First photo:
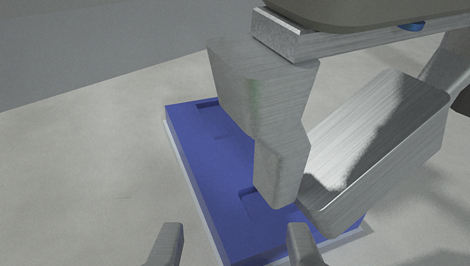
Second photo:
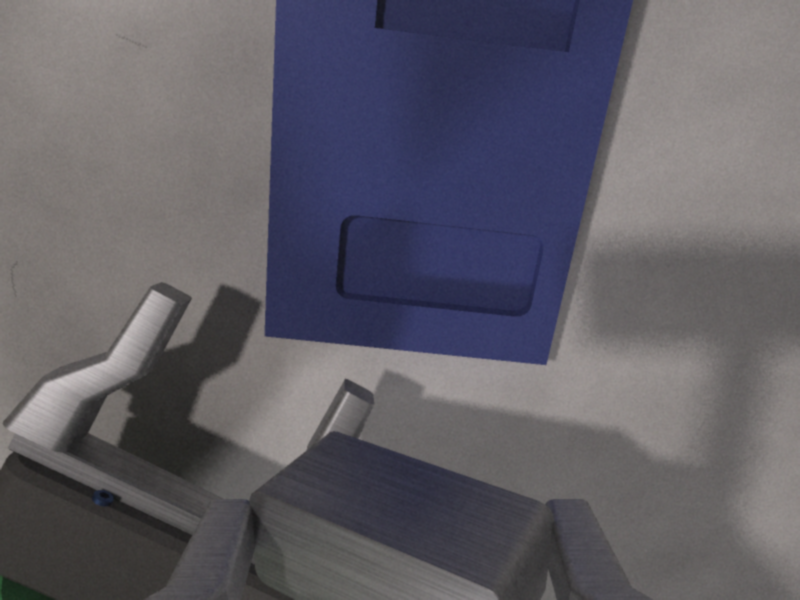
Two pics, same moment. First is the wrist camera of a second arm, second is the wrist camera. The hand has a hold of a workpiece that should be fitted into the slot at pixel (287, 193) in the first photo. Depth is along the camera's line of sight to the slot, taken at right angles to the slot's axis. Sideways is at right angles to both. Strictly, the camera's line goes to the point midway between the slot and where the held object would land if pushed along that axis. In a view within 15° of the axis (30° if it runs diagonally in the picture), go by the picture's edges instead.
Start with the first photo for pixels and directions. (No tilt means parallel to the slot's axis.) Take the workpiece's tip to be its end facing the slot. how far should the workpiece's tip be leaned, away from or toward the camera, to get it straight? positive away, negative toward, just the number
-24.2°
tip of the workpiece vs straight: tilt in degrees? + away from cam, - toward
+24.2°
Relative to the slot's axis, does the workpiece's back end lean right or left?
left
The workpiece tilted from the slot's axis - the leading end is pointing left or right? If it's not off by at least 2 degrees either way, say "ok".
right
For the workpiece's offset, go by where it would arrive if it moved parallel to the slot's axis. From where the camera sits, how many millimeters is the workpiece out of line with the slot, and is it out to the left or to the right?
26.9 mm, to the right
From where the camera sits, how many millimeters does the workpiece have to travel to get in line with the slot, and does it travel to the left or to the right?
26.9 mm, to the left
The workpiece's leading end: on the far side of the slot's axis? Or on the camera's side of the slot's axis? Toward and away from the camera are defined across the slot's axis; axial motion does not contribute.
camera's side
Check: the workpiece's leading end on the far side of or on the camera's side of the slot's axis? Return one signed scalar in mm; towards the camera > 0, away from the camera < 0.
23.2
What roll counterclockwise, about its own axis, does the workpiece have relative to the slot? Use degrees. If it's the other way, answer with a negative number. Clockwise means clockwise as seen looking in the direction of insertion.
6.6
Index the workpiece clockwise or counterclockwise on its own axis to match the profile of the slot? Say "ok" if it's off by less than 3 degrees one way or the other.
clockwise
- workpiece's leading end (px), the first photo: (362, 172)
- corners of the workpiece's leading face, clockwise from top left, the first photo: (288, 196), (389, 111), (446, 144), (329, 243)
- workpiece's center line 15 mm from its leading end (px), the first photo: (358, 151)
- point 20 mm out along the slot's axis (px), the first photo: (294, 169)
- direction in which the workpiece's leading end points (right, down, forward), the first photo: [0.40, 0.56, 0.72]
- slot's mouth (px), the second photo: (438, 267)
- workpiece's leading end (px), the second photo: (428, 508)
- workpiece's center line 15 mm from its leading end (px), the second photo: (393, 551)
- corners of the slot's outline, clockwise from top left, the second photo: (341, 213), (546, 236), (528, 318), (334, 297)
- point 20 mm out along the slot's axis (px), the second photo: (443, 296)
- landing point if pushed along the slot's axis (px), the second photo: (420, 380)
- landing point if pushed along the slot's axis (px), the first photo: (324, 248)
